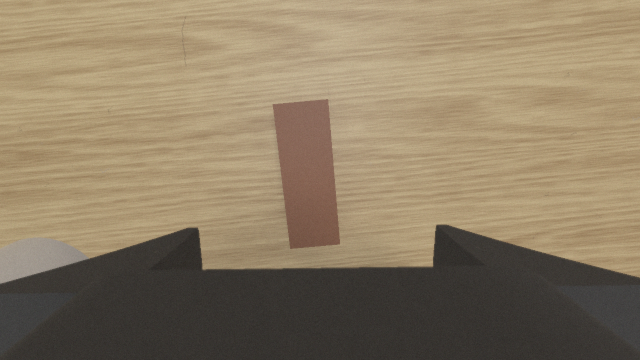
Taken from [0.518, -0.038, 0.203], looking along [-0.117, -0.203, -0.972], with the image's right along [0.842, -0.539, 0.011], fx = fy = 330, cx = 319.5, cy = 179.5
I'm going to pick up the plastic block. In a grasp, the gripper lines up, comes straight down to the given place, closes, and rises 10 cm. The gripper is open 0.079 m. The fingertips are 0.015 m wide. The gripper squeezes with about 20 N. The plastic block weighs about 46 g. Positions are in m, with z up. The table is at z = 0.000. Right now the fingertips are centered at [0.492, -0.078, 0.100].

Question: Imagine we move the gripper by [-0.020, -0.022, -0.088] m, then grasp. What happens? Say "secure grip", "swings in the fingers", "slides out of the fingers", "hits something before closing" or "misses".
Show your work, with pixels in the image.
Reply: Open fingertips: [246, 230] and [373, 228]
Their height above the table: 0.012 m
Way in: clear.
The fingers overlap it by 0.008 m from their tips.
Width at the pads: 0.030 m
Once gripped, the pads press on it head-on.
Weight: about 46 g
Center of mass: [308, 174], 0.036 m horizontally from the middle of where it's gripped
The pads can hold that.
Answer: secure grip
